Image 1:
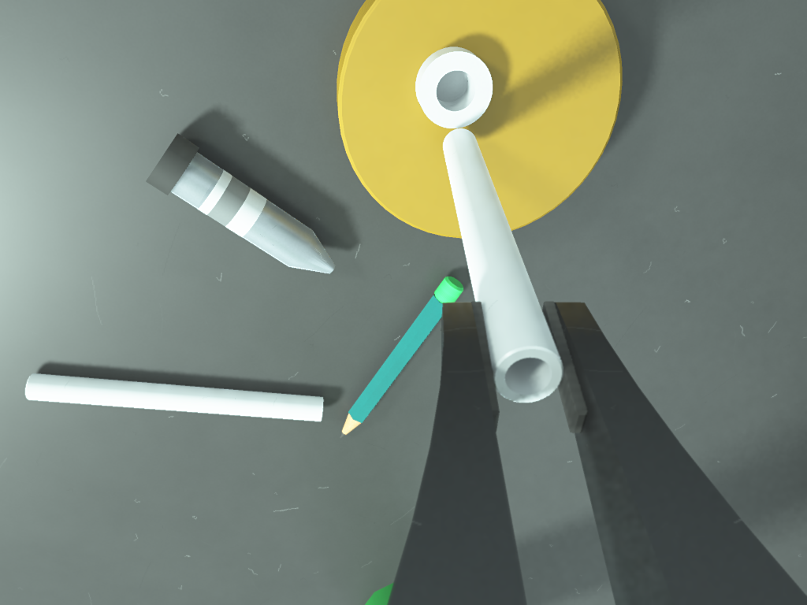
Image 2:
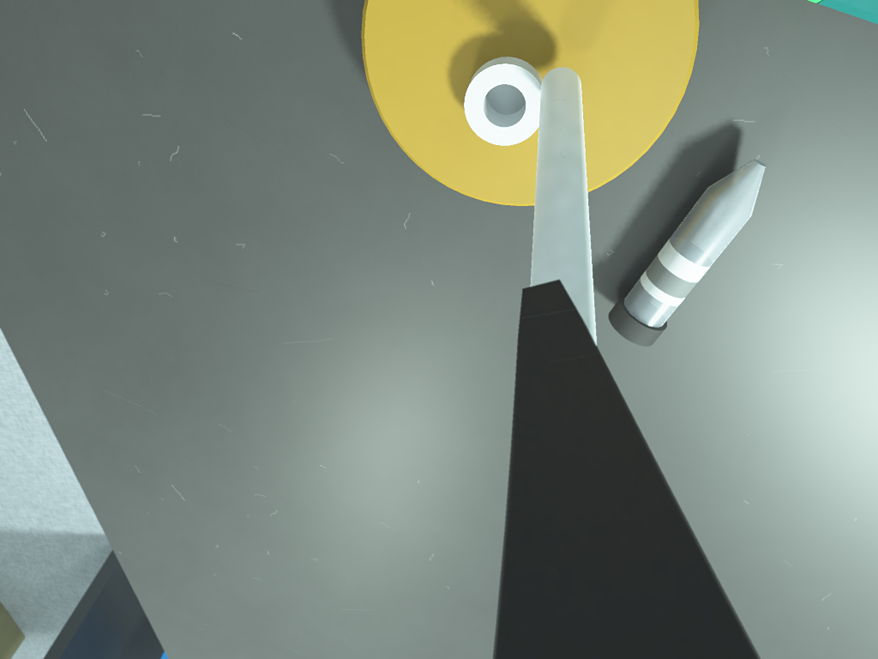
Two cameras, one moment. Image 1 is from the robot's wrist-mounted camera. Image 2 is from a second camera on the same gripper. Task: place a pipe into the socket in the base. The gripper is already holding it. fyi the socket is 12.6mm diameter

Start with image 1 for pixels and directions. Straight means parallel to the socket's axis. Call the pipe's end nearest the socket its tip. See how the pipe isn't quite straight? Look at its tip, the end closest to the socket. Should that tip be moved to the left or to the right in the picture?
Left
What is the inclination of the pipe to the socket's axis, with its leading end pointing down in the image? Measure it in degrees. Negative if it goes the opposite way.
1
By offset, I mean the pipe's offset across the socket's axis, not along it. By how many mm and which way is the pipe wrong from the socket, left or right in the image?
1.8 mm right
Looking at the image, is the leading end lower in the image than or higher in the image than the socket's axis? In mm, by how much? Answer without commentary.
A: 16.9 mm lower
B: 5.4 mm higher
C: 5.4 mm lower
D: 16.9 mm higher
A
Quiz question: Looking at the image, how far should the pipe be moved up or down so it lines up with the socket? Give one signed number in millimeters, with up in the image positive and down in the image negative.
+16.9 mm
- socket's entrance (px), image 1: (455, 91)
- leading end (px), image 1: (459, 145)
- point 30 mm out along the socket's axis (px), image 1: (475, 116)
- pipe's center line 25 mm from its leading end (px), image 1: (467, 170)
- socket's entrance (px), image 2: (504, 106)
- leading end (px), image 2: (560, 87)
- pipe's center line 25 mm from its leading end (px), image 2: (561, 125)
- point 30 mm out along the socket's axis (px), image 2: (496, 142)
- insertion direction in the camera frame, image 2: [0.14, -0.58, 0.80]
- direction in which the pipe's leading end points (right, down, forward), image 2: [0.13, -0.66, 0.74]
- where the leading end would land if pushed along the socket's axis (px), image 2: (560, 85)
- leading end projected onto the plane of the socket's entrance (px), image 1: (458, 143)
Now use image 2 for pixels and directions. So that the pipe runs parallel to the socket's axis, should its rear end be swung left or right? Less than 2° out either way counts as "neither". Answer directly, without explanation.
neither
